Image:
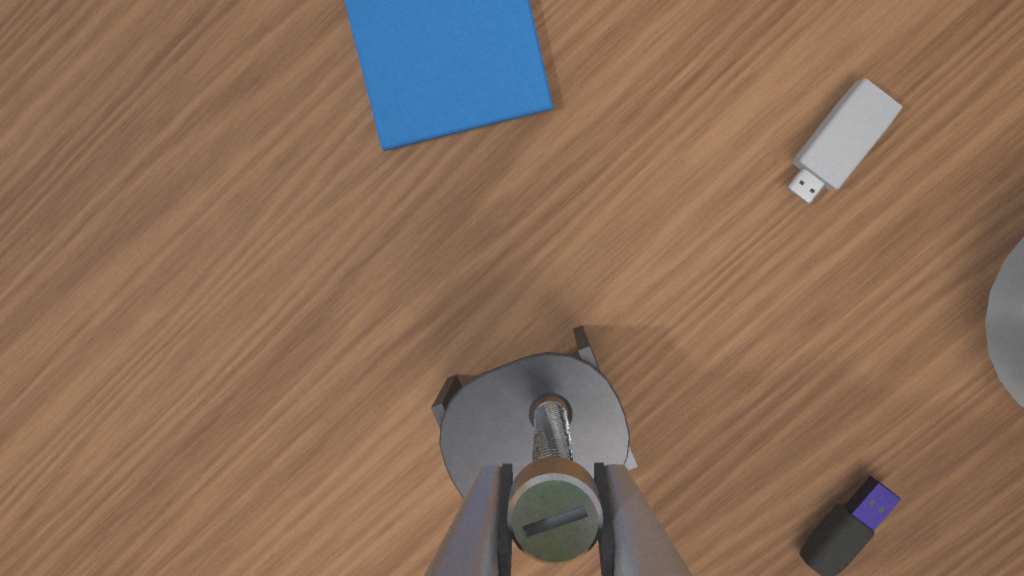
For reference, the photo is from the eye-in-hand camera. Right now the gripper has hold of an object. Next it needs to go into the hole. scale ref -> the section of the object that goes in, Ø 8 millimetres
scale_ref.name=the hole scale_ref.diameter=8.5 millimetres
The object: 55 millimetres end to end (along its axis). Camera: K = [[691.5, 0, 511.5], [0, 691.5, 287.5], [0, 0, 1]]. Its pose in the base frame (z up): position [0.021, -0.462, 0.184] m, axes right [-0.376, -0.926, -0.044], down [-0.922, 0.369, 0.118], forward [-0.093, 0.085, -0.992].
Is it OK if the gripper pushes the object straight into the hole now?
Not yet. Move the object 2 mm away from the camera. Then slide it straight in.

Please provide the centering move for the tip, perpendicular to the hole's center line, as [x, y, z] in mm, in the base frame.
[-1.8, 0.7, 0.0]

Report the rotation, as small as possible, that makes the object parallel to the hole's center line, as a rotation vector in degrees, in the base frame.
[0, 0, 0]

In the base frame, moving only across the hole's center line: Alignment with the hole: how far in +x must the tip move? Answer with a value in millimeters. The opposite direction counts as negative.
-2

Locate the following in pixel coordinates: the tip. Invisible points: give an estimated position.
x=550, y=416

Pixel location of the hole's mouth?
x=550, y=414

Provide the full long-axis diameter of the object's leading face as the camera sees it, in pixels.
33 px

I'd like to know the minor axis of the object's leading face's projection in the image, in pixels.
31 px

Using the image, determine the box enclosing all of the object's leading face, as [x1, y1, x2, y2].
[534, 400, 567, 432]

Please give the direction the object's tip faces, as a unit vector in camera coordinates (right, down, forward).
[0.04, -0.12, 0.99]

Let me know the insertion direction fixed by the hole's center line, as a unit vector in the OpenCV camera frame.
[0.04, -0.12, 0.99]

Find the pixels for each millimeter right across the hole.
4.0

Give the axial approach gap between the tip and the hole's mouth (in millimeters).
8 mm

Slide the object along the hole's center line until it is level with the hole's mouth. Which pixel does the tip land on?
x=550, y=406
